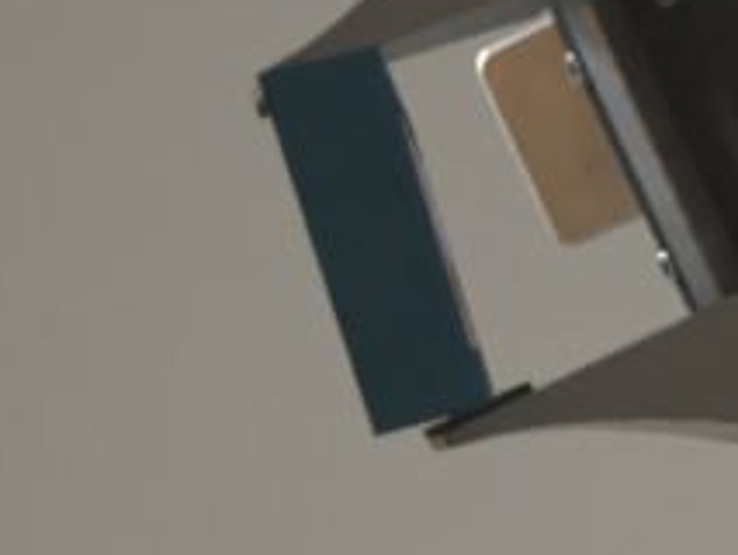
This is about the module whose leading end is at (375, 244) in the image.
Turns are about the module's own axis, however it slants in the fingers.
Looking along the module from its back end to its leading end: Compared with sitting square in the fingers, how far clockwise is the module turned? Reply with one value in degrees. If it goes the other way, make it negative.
-10

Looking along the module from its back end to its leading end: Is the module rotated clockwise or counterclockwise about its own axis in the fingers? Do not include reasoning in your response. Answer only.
counterclockwise

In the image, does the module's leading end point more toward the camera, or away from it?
toward
